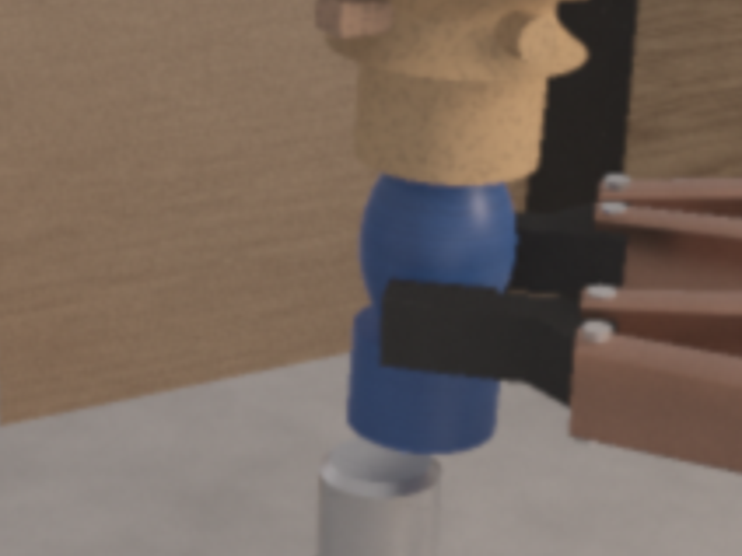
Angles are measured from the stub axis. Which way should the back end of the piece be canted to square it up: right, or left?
It should be canted left.
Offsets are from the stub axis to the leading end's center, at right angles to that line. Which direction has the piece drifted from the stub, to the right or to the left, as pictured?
It has drifted to the right.
